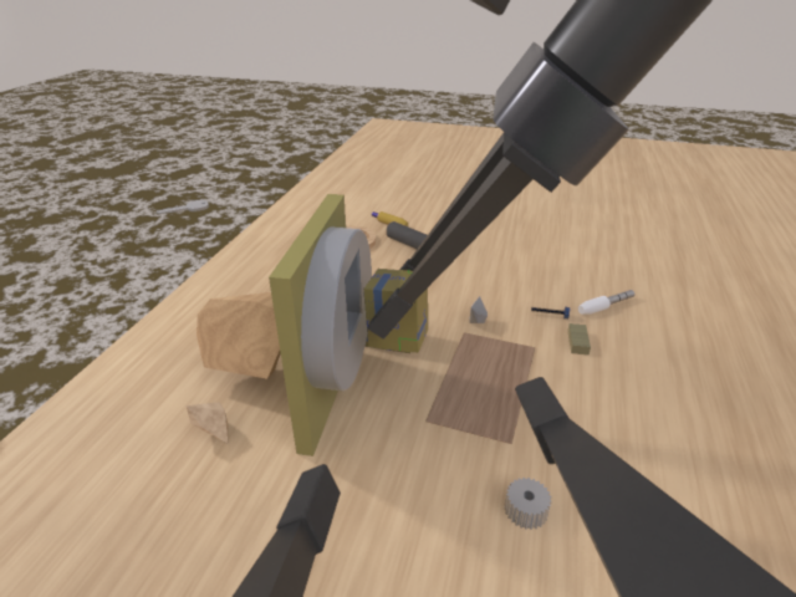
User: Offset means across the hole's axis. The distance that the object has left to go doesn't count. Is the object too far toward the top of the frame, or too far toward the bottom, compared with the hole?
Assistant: Too far toward the bottom

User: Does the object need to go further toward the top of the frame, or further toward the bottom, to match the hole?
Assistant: Further toward the top

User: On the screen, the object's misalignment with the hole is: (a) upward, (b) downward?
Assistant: (b) downward

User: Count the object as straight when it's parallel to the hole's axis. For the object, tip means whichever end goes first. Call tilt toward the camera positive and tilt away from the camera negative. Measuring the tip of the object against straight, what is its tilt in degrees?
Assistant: -6.7°
